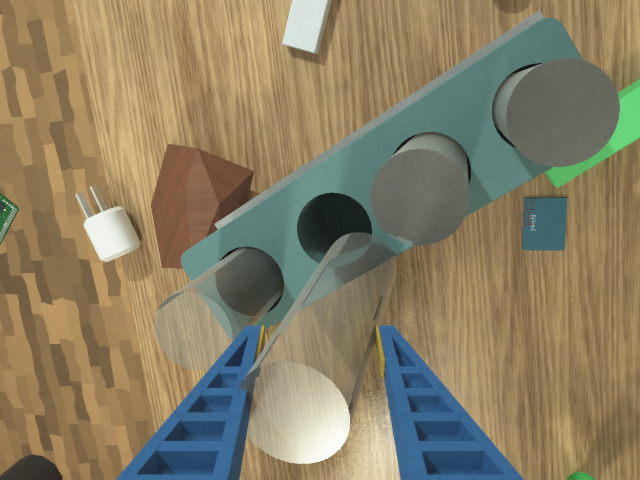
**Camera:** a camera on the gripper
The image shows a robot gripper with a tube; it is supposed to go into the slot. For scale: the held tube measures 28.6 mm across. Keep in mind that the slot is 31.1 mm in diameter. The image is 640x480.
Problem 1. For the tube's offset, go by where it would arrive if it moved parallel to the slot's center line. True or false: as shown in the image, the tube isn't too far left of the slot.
True
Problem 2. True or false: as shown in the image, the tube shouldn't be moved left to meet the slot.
False
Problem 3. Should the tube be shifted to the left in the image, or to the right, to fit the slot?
It should be shifted to the left.
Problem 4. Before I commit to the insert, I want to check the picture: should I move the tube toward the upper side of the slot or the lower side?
Move it toward the upper side in the picture.
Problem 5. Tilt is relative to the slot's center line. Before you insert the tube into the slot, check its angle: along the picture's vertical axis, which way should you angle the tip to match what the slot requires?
Down
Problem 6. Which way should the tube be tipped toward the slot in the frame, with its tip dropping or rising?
dropping
